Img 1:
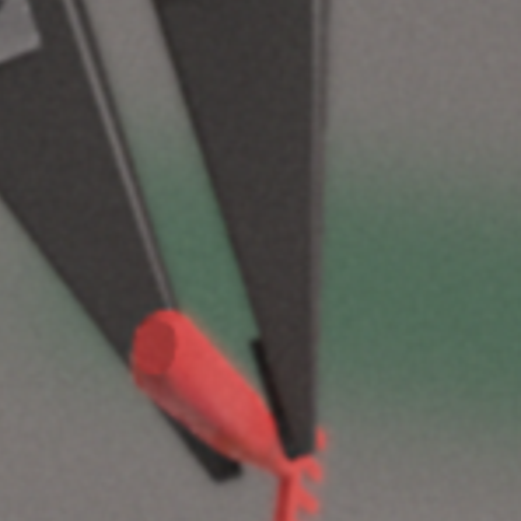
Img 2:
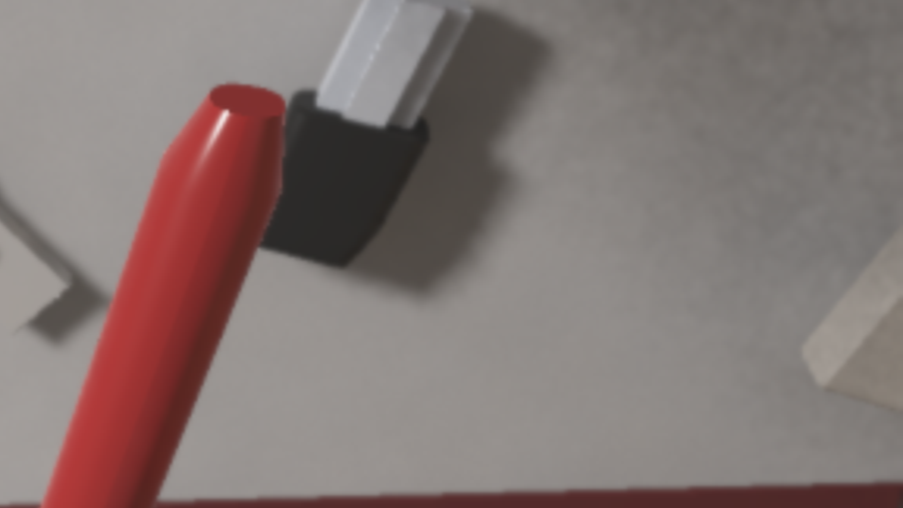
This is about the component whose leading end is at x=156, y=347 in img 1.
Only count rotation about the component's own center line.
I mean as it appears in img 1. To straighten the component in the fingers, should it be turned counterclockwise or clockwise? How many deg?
Counterclockwise, 25 degrees
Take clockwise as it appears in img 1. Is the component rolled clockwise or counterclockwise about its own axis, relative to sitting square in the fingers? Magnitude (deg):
Clockwise, 25 degrees
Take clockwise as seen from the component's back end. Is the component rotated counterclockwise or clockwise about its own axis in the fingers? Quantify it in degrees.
Counterclockwise, 25 degrees
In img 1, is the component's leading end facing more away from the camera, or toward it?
Toward
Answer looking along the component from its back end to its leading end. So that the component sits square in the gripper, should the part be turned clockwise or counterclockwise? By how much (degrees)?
Clockwise, 25 degrees
